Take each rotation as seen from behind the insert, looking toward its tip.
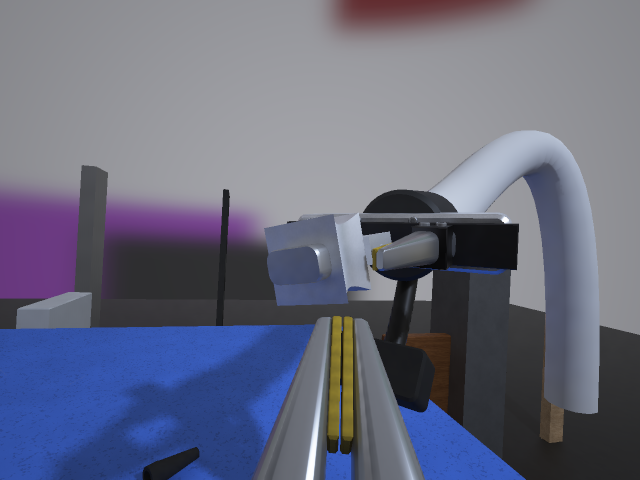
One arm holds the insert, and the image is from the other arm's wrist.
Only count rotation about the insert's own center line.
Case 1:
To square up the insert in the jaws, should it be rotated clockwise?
no
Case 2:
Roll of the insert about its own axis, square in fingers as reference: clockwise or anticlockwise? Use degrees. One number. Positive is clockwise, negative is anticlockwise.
+9.9
